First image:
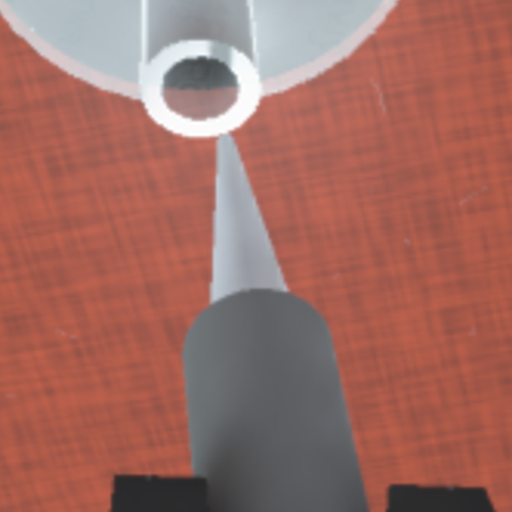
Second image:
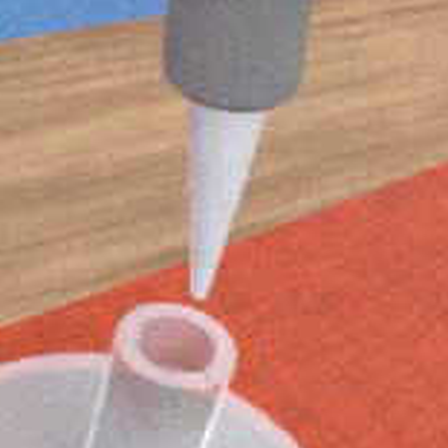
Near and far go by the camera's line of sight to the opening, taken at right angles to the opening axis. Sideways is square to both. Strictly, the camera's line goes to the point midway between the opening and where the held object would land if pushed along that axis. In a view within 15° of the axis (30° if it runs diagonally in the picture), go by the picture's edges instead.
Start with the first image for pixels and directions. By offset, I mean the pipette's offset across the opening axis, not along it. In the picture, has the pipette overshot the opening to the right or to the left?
It has overshot to the right.

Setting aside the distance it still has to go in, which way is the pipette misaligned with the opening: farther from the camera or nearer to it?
Farther

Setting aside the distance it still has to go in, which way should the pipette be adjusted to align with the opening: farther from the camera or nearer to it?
Nearer

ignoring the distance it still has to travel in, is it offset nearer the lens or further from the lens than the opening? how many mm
further from the lens, 3.1 mm

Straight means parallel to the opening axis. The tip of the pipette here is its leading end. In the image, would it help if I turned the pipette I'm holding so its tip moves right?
Yes

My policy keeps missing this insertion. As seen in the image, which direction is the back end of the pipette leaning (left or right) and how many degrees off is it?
Right, 3.6 degrees

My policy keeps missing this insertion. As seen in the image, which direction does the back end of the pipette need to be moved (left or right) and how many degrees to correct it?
Left, 3.6 degrees

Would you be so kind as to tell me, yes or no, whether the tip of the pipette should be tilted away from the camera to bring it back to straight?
No

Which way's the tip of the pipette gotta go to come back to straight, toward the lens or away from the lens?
Toward
